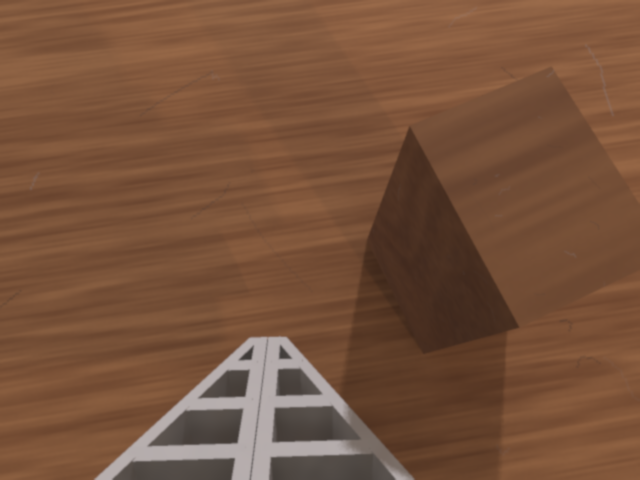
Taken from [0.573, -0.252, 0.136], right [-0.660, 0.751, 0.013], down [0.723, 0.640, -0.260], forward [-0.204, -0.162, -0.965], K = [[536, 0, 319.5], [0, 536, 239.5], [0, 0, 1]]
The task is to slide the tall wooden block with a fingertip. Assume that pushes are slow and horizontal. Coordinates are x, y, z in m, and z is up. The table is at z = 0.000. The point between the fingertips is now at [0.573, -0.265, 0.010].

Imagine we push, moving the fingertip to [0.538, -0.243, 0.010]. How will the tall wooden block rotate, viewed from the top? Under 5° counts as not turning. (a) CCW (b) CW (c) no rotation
a

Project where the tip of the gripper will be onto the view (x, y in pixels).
[438, 292]

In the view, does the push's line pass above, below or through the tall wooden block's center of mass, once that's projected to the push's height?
Below it
